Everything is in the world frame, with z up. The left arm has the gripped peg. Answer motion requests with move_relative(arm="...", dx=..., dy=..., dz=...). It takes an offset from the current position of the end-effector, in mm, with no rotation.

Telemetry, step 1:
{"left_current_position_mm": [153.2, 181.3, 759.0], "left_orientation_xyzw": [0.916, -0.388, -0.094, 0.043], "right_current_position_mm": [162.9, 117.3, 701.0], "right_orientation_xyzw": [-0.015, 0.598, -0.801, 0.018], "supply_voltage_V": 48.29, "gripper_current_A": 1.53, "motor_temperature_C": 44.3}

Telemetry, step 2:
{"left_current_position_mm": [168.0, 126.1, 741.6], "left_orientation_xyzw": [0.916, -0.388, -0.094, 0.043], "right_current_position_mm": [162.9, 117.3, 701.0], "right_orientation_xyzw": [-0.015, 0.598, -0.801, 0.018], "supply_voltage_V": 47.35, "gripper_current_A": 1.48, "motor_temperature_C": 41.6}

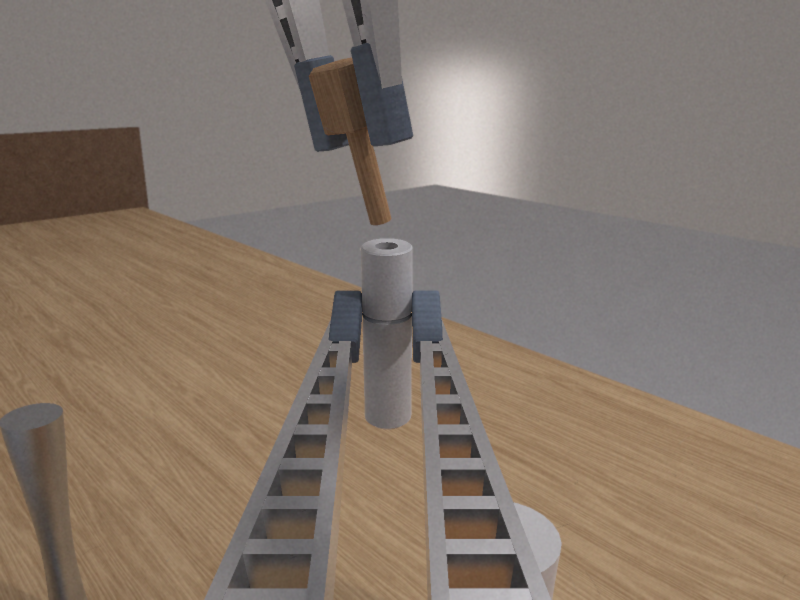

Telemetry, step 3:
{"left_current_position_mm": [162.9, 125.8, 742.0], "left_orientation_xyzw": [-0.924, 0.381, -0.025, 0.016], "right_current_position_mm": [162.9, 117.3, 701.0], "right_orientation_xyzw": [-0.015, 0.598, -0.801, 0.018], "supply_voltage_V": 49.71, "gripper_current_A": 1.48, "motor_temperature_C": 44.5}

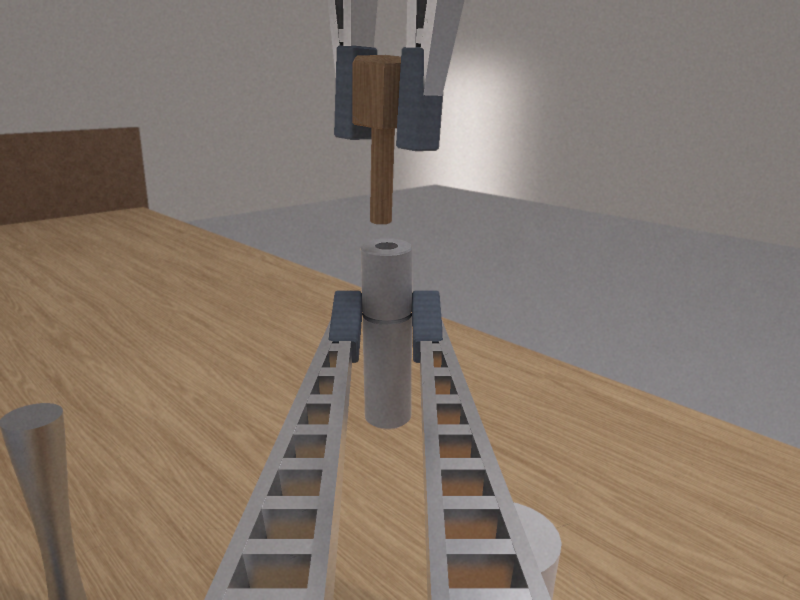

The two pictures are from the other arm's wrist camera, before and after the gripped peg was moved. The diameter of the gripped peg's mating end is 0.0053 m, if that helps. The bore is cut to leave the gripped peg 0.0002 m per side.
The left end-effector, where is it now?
[162.9, 125.8, 742.0]
